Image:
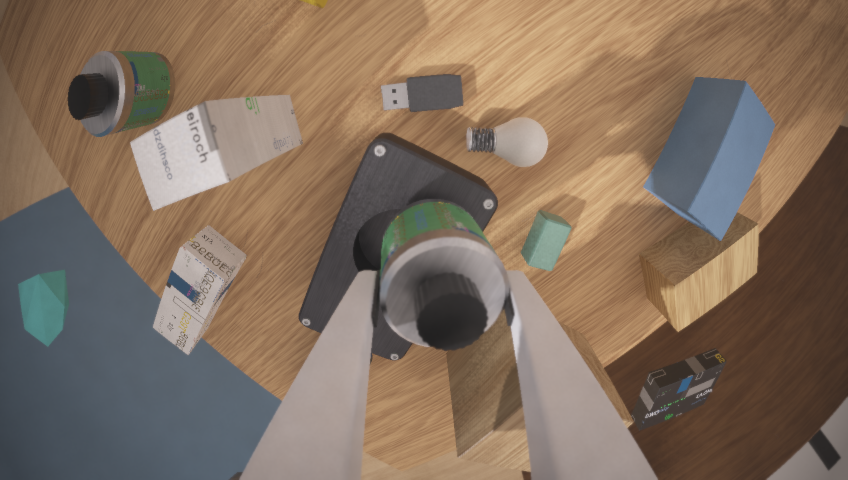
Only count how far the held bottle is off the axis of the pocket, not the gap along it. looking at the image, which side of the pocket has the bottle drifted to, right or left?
right
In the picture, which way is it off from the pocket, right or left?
right
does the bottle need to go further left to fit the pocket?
yes
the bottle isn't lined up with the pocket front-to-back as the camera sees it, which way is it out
forward, toward the camera
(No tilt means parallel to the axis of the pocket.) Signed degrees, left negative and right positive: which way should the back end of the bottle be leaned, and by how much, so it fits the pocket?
-3.9°
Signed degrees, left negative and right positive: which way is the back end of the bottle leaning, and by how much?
+3.9°
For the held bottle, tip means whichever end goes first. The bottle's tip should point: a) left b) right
b
